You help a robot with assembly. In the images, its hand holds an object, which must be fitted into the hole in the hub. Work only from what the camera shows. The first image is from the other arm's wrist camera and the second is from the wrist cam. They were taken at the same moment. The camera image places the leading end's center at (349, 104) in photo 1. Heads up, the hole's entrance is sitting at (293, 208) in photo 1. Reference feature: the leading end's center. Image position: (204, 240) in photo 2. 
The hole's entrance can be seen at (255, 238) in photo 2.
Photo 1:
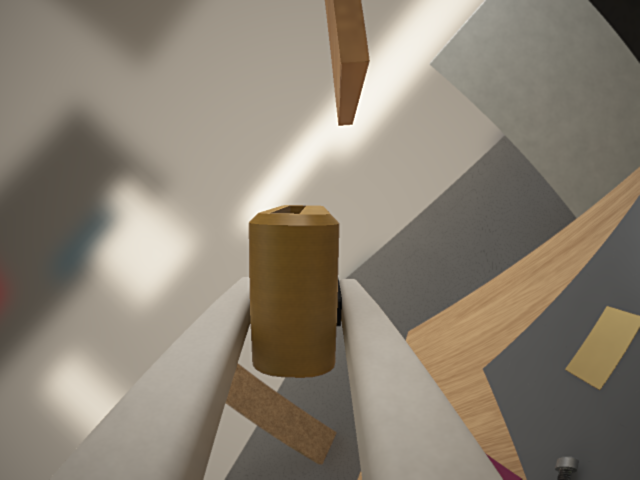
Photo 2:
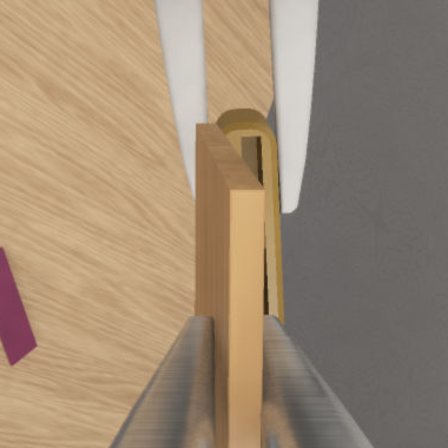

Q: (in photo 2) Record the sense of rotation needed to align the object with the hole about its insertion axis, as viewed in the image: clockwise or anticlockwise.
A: anticlockwise

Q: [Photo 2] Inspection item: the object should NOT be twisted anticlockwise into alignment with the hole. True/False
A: False

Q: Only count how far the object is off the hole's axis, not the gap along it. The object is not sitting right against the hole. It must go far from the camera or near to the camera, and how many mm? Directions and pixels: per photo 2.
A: Far from the camera, by 9.7 mm.

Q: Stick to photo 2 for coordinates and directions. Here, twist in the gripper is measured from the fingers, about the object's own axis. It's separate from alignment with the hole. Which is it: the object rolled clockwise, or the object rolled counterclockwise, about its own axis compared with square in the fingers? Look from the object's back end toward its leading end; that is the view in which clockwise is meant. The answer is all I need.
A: Clockwise
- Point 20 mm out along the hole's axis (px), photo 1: (294, 138)
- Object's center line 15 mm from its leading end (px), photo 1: (343, 52)
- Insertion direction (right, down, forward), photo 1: [-0.02, 0.99, 0.12]
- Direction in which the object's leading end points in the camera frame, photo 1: [0.09, 0.99, 0.13]
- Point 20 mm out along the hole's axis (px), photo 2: (260, 262)
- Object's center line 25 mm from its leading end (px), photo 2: (214, 277)
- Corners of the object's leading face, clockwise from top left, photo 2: (195, 122), (215, 122), (214, 353), (194, 353)
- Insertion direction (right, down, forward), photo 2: [0.10, -0.11, 0.99]
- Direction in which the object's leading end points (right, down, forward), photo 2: [-0.01, -0.10, 1.00]
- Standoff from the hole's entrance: 27.9 mm
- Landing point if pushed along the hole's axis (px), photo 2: (206, 209)
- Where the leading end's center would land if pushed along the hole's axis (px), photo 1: (347, 210)
